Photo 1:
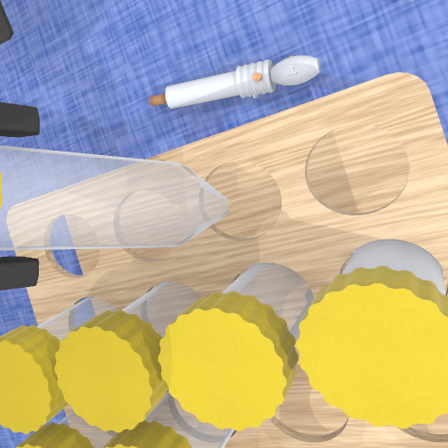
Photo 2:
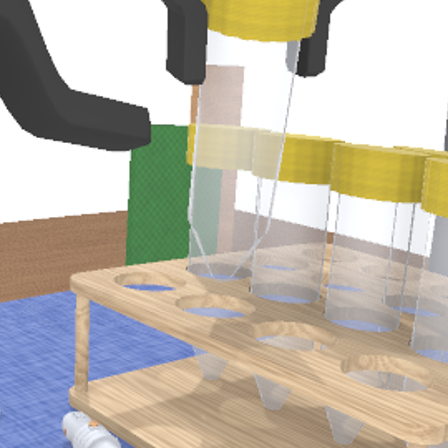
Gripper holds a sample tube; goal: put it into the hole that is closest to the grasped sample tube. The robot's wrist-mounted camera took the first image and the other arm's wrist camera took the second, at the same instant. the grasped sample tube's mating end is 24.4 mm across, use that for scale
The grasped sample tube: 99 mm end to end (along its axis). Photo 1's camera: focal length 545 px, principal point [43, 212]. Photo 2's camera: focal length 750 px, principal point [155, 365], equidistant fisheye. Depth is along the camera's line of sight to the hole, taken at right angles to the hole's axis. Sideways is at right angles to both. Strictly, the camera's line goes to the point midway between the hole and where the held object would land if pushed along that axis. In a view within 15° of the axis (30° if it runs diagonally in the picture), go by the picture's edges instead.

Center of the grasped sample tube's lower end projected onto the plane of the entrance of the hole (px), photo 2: [218, 307]
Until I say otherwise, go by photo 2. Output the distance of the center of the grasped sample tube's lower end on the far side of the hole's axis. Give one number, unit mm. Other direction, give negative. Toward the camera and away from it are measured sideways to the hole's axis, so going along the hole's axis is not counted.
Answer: -1.9
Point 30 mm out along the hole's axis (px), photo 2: [222, 213]
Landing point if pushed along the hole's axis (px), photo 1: [231, 201]
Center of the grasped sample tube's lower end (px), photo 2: [221, 276]
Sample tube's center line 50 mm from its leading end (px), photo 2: [239, 136]
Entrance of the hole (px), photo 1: [238, 201]
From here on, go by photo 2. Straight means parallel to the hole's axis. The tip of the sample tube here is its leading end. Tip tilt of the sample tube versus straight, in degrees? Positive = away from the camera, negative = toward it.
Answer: +25°
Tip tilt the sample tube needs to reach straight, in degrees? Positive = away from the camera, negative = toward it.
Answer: -25°
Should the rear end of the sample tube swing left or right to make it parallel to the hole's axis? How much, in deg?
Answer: Left, 3°
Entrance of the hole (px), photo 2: [215, 305]
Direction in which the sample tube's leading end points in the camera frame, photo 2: [-0.05, 0.69, 0.72]
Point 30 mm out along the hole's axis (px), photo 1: [208, 217]
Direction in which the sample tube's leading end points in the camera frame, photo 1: [0.85, 0.02, 0.53]
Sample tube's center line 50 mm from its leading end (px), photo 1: [92, 201]
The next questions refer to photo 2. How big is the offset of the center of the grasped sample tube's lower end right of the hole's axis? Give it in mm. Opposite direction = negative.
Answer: 1.2
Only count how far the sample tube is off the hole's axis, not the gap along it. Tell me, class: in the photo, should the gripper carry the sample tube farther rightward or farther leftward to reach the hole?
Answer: It should carry it farther leftward.
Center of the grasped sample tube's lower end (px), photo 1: [221, 206]
